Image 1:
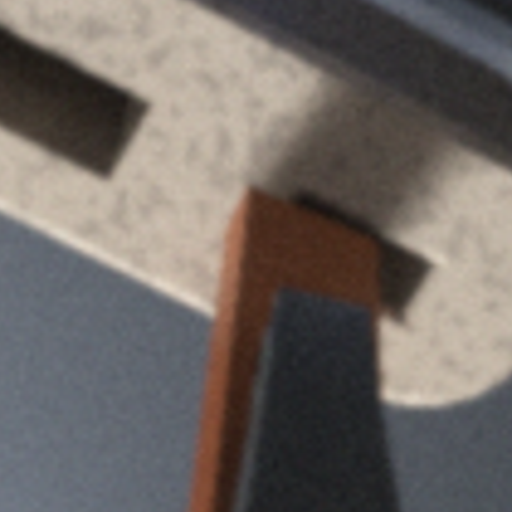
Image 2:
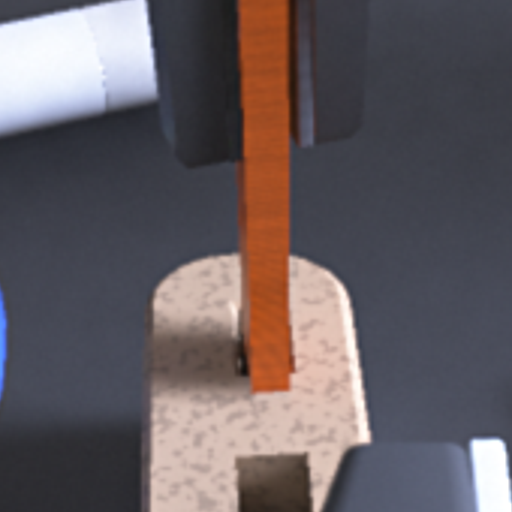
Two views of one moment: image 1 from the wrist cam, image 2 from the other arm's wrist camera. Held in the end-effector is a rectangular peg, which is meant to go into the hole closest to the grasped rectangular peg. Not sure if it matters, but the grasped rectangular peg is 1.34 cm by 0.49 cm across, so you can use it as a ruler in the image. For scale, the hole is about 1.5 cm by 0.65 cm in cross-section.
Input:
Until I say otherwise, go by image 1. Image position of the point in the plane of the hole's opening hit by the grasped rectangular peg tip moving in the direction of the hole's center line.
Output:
[302, 233]
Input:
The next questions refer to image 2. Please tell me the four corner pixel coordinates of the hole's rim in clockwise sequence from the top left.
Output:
[236, 303], [283, 301], [289, 370], [240, 373]
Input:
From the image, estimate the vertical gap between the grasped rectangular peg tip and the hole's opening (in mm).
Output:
0.2 mm
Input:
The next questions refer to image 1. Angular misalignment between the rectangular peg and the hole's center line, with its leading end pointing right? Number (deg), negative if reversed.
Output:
+0.5
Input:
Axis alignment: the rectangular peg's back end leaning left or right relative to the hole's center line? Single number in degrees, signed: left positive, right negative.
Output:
+0.5
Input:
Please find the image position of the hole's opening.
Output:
[351, 257]
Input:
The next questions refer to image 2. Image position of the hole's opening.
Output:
[262, 336]
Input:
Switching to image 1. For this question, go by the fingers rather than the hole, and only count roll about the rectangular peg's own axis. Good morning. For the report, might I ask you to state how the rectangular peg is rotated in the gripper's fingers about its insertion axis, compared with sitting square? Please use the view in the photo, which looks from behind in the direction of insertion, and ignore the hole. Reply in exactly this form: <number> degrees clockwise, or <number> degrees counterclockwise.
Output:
11.5 degrees clockwise
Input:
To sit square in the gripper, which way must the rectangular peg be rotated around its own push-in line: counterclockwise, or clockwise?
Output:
It must be rotated counterclockwise, by 11.5 degrees.
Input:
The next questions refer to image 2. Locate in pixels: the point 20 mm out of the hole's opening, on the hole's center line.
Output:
[256, 207]
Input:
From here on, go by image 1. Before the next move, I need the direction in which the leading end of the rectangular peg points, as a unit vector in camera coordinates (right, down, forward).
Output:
[0.01, -0.39, 0.92]
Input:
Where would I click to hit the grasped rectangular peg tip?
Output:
[302, 234]
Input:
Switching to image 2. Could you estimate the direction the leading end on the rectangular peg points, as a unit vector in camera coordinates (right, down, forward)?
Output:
[0.00, 0.68, 0.74]
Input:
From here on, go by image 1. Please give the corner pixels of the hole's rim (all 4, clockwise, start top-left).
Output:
[299, 193], [437, 265], [403, 318], [265, 248]
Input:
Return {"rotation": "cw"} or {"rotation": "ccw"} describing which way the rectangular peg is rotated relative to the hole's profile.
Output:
{"rotation": "ccw"}
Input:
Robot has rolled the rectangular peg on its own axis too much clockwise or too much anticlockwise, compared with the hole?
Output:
anticlockwise
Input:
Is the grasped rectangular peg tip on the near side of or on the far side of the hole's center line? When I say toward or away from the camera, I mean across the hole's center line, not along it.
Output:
Near side
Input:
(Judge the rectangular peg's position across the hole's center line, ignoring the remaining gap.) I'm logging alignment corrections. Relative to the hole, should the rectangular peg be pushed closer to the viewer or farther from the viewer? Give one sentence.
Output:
It should be pushed farther from the viewer.
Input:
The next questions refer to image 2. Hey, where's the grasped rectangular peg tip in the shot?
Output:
[265, 359]
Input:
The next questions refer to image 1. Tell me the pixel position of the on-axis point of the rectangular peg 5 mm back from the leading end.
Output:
[300, 257]
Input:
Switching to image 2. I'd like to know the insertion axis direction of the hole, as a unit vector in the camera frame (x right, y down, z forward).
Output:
[0.02, 0.68, 0.74]
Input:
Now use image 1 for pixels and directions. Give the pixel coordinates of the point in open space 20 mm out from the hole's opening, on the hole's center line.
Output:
[354, 355]
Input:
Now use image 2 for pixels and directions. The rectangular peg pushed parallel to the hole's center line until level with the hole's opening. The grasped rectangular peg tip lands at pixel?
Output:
[265, 361]
